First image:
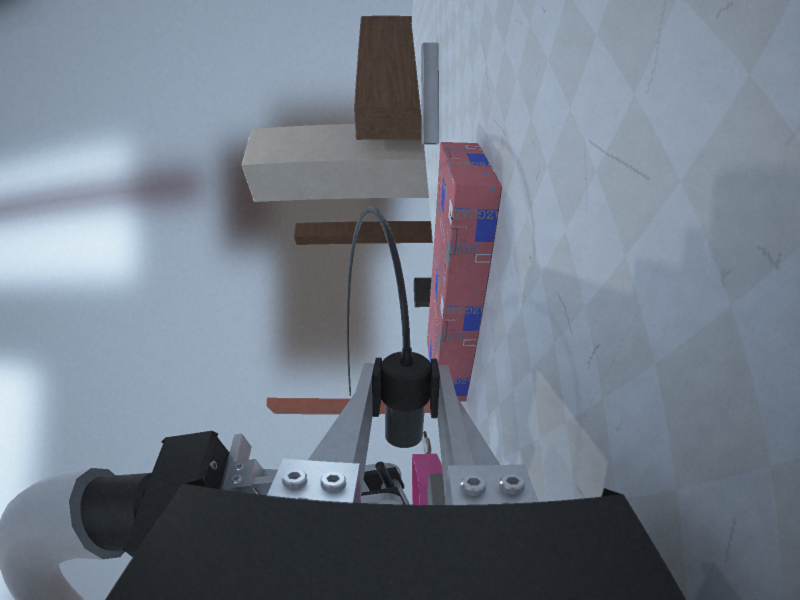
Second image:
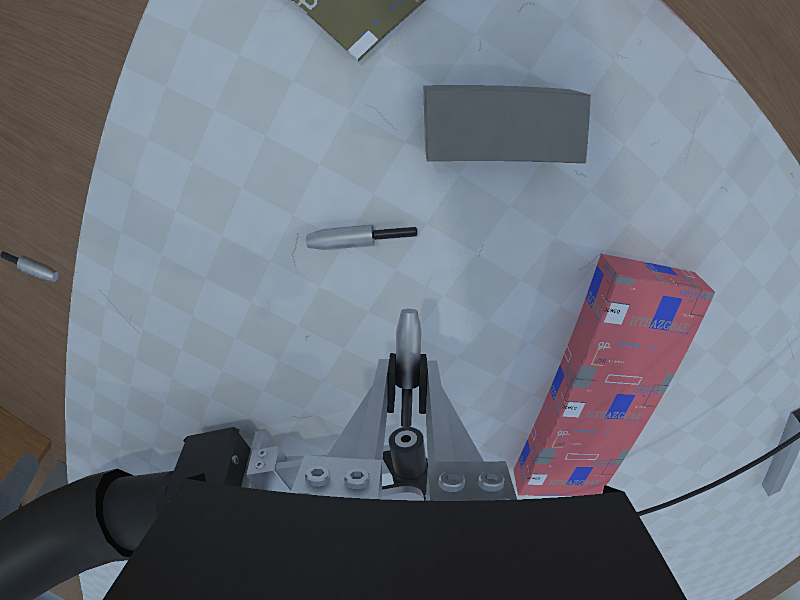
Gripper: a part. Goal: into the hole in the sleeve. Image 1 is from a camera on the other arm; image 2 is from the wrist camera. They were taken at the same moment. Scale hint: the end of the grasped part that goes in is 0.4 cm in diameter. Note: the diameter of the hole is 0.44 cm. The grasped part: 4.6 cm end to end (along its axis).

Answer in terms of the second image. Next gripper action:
Tilt the part's tail end 9° to the left and 15° nearer to the camera, pivoting on its leading end. Move the part 0.9 mm to the left and 10.0 mm further from the camera. Then guide it straight in.
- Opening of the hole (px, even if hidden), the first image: (403, 435)
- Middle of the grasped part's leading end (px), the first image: (379, 464)
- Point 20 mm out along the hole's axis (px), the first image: (402, 470)
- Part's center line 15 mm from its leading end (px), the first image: (388, 483)
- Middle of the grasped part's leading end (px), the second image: (406, 426)
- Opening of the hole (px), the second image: (405, 438)
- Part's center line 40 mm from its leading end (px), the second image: (409, 326)
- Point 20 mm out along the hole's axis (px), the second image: (400, 405)
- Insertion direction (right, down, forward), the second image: [0.11, 0.85, 0.51]
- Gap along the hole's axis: 18.5 mm
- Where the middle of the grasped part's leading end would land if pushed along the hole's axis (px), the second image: (410, 456)
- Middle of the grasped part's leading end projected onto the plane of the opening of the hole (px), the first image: (378, 432)

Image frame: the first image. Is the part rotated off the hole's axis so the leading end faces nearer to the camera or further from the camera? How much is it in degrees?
Nearer, 8°

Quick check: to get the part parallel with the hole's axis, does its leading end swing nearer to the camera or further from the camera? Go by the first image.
Further
